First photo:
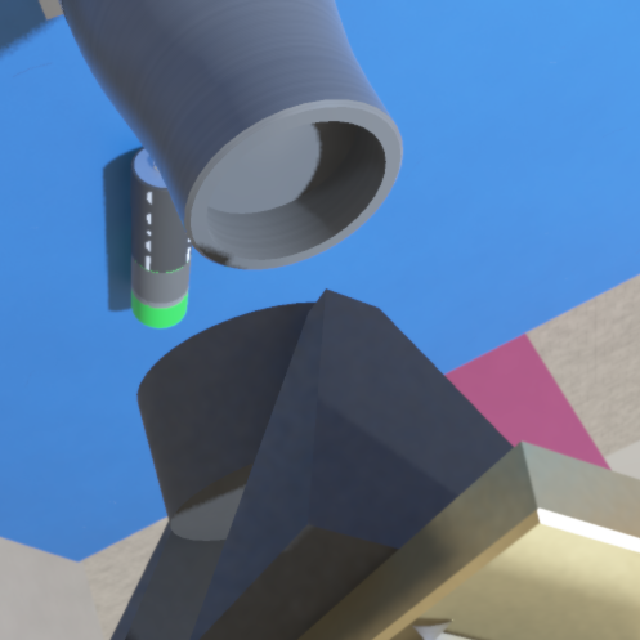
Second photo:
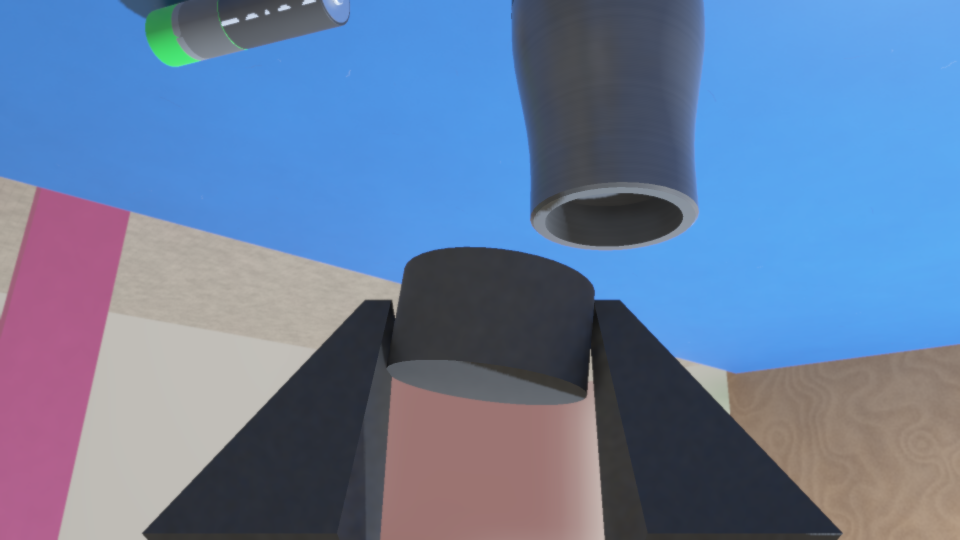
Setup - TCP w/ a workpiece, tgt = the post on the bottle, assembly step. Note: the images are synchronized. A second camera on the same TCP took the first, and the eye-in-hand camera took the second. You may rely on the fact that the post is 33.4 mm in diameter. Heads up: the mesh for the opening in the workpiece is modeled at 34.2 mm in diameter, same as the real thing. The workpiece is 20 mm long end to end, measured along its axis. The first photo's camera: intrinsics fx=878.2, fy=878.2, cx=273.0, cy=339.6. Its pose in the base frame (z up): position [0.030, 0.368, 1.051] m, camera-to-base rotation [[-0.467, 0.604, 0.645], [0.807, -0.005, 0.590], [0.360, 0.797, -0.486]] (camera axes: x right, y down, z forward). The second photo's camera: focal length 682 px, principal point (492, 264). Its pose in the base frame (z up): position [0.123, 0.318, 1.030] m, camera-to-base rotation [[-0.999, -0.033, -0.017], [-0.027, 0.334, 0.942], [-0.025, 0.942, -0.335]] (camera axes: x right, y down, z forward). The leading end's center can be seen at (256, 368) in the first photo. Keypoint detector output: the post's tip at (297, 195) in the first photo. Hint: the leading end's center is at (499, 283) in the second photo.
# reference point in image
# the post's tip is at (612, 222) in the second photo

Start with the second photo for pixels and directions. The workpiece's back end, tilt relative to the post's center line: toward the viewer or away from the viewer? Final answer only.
Toward
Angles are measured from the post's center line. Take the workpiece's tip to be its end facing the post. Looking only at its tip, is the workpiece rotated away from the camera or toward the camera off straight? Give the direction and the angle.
Away from the camera, 2°
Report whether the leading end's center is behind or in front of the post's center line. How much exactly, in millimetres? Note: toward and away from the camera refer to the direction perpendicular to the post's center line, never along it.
In front, 3.2 mm
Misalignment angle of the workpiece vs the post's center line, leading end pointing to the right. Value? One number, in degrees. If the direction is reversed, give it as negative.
5
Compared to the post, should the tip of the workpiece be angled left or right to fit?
Left.
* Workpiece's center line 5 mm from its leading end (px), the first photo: (266, 397)
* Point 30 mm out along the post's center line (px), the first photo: (387, 367)
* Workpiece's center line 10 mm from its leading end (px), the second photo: (492, 333)
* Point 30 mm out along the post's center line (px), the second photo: (618, 370)
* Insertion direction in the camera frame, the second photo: [0.03, -0.94, 0.33]
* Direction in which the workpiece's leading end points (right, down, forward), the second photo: [0.12, -0.93, 0.35]
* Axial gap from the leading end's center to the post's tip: 13.9 mm
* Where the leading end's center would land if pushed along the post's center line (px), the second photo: (500, 217)
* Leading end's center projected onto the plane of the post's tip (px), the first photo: (225, 297)
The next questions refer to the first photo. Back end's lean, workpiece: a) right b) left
b
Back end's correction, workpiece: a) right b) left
a
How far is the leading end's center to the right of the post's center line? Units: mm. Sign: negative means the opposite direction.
-16.3
